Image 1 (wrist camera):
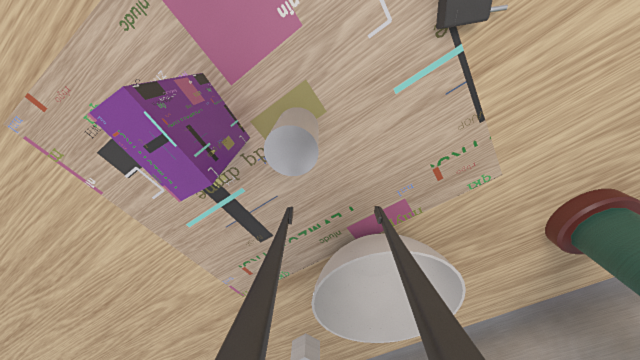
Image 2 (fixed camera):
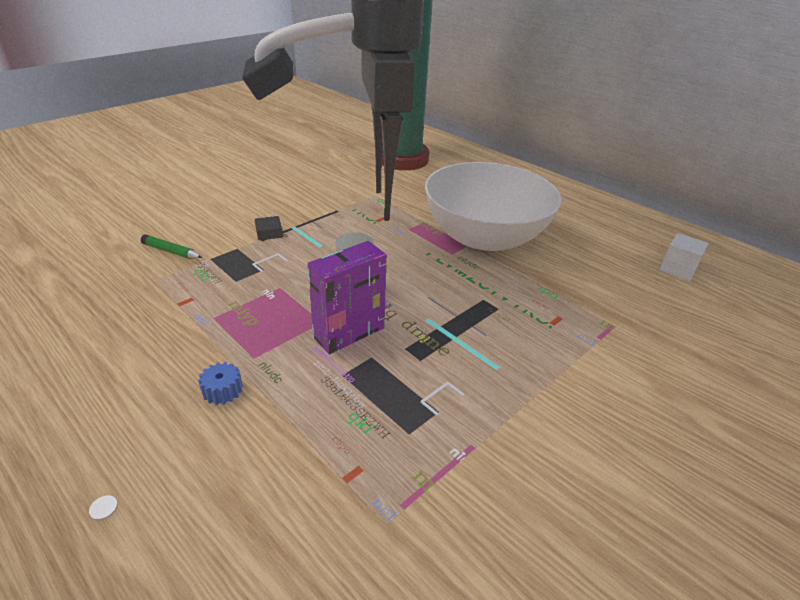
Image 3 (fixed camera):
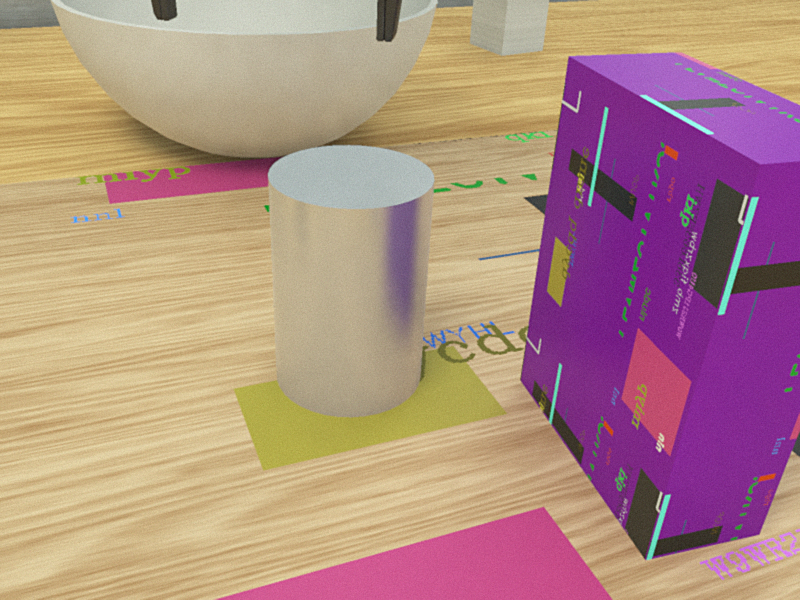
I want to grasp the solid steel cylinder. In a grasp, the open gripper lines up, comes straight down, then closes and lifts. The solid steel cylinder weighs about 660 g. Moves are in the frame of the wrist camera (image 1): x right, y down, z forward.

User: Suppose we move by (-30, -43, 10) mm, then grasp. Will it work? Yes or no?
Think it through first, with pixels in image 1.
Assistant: Open fingertips: (256, 152) and (332, 152)
Their height above the table: 57 mm
Way in: clear.
The fingers overlap it by 5 mm from their tips.
Width at the pads: 41 mm
Once gripped, the pads press on it head-on.
Weight: about 660 g
Center of mass: (295, 138), 2 mm horizontally from the middle of where it's gripped
The pads can hold that.
Answer: Yes

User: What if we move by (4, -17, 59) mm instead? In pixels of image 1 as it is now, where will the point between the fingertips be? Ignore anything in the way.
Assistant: (334, 184)

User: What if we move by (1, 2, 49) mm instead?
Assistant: (331, 204)

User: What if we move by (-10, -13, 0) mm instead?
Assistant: (320, 191)

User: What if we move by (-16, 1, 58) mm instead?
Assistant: (314, 202)

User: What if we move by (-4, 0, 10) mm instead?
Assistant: (328, 207)

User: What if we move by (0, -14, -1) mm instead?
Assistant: (333, 189)

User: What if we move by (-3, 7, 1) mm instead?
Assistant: (329, 218)

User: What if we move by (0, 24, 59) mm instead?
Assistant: (330, 225)
